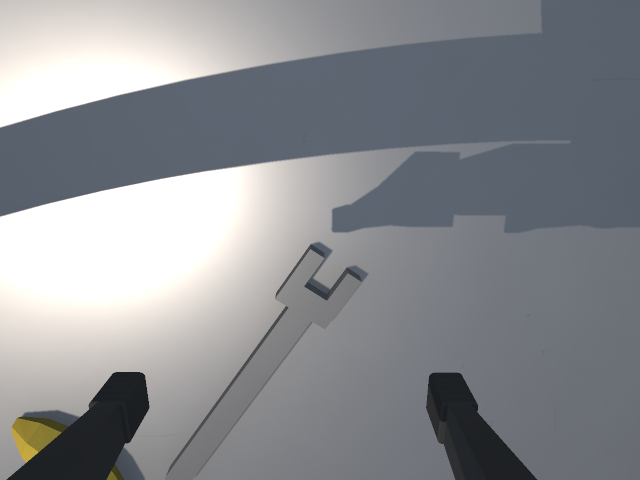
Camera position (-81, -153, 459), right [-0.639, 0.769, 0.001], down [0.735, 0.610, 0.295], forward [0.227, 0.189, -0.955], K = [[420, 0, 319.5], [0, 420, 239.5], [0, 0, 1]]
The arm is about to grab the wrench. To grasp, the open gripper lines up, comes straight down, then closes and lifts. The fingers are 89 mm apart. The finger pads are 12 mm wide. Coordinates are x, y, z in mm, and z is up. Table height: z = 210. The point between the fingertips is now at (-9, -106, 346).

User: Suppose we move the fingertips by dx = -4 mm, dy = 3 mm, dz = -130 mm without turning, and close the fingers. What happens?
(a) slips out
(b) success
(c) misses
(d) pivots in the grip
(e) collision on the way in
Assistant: d
